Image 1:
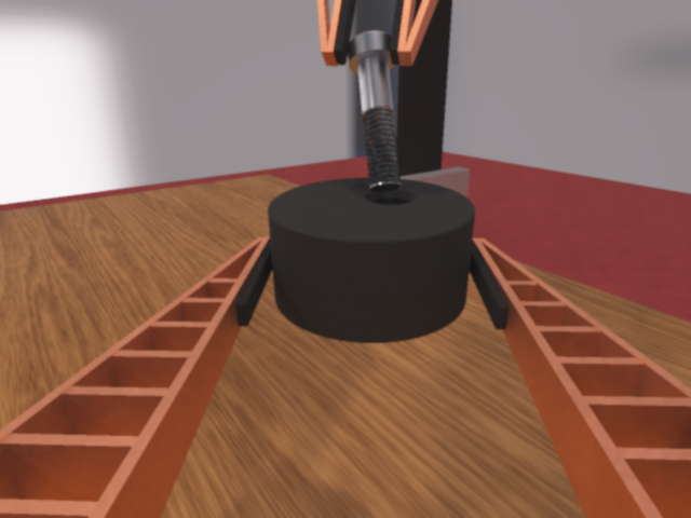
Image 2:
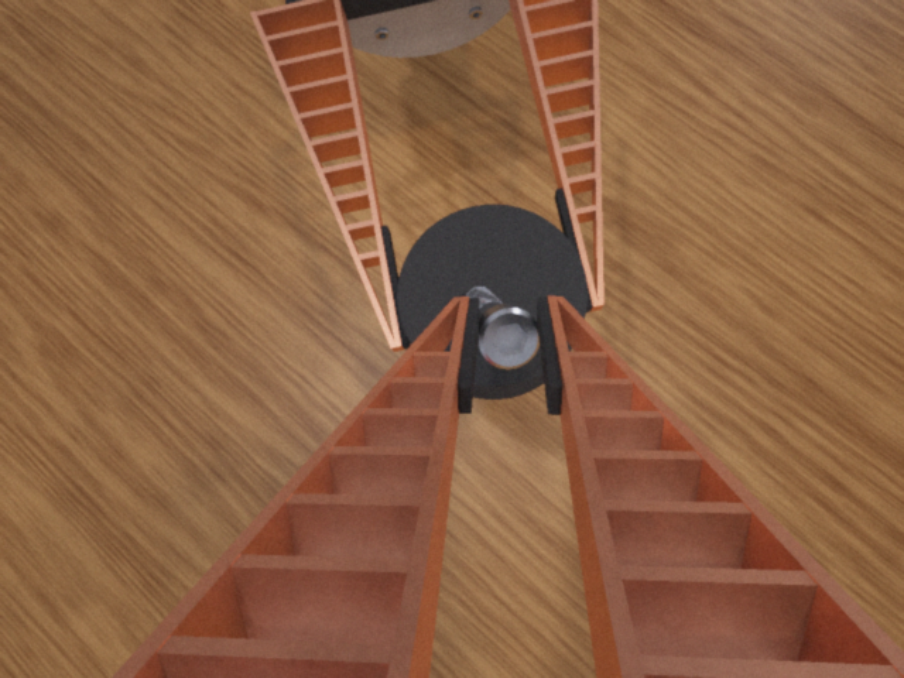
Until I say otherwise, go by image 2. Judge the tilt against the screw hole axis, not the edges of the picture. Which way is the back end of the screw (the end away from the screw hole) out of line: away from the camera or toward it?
Toward it
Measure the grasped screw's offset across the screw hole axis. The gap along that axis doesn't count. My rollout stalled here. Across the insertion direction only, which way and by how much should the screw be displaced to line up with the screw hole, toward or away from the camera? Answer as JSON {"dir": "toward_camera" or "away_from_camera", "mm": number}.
{"dir": "toward_camera", "mm": 2}
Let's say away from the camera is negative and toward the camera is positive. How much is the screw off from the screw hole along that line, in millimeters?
-2 mm
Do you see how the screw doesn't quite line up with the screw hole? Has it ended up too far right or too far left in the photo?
It's ended up too far right.
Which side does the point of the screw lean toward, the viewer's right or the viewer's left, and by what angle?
The viewer's left, 7°
